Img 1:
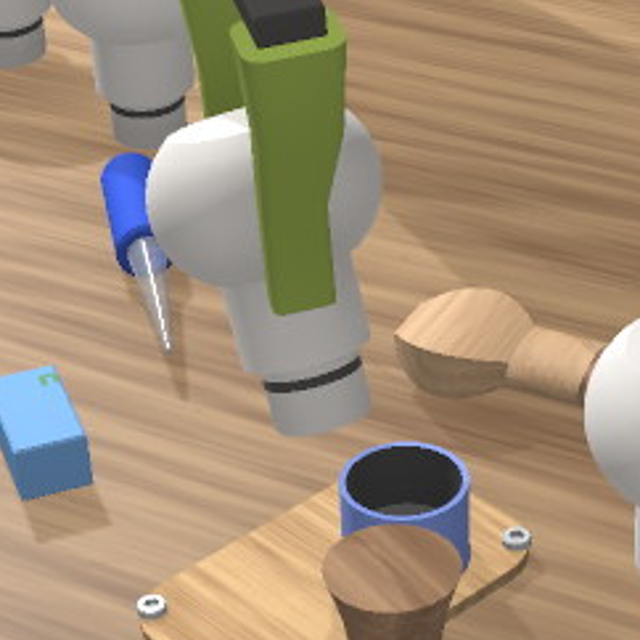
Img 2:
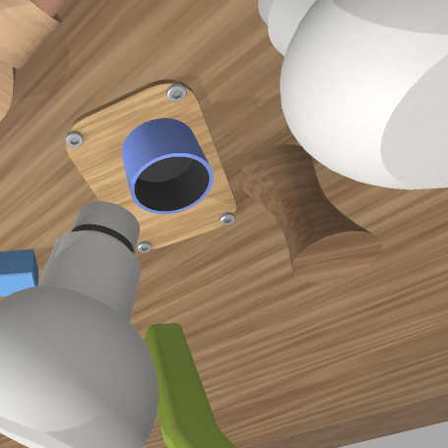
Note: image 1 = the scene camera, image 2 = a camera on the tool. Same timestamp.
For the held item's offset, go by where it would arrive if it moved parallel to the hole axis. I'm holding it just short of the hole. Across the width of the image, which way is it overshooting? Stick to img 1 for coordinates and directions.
To the left.
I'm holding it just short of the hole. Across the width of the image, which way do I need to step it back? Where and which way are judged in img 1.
To the right.
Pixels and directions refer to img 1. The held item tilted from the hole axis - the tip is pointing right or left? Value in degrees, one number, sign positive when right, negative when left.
11
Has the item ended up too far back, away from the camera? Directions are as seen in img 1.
Yes
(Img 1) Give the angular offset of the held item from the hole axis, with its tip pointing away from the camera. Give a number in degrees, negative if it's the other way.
-19
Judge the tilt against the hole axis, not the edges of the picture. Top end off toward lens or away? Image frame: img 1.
away
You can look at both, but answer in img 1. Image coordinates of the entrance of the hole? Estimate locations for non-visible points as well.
(403,480)
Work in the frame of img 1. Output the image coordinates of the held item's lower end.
(324,419)
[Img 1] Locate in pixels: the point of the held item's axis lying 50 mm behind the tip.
(263,186)
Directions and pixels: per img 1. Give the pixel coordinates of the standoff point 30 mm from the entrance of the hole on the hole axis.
(399,356)
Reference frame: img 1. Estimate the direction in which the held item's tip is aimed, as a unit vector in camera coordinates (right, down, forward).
[0.25, 0.93, 0.28]
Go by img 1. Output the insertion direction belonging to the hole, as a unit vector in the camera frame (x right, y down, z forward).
[0.06, 0.81, 0.59]
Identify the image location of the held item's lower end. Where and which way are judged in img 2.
(109,221)
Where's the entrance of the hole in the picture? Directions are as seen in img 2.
(171,185)
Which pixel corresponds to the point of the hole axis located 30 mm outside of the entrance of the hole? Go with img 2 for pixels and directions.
(199,262)
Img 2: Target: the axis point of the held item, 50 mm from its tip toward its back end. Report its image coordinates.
(58,377)
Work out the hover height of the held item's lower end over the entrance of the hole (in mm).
4.2 mm
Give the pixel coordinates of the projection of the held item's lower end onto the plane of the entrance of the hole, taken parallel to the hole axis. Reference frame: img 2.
(107,211)
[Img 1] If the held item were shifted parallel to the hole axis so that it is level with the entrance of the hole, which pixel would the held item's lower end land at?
(325,435)
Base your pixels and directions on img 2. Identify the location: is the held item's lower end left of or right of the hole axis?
Left
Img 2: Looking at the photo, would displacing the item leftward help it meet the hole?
No
